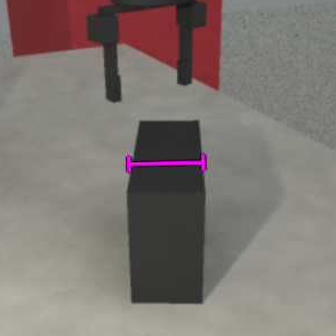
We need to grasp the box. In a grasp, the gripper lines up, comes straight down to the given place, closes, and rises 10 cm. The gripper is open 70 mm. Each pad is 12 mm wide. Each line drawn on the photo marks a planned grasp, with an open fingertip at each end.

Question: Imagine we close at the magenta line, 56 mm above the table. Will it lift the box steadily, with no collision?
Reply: Yes
